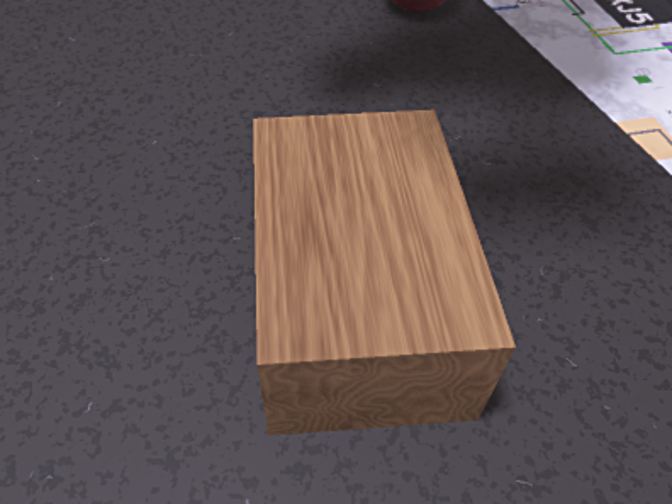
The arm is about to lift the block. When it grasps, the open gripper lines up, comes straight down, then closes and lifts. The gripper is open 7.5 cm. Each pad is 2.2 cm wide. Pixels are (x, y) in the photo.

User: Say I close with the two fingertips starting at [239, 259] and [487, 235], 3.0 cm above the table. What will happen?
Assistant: It's held firmly, and lifts cleanly.
